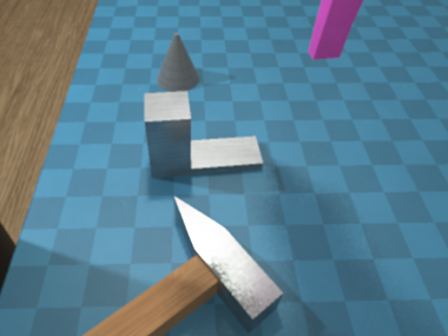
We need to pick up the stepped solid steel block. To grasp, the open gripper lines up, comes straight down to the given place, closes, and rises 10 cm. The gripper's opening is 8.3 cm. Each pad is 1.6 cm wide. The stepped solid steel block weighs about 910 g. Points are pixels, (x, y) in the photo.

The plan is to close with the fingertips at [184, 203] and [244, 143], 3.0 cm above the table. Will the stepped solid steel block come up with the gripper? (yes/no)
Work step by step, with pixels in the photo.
Way in: clear.
Between the pads: nothing. They close 2.0 cm short of it.
Answer: no
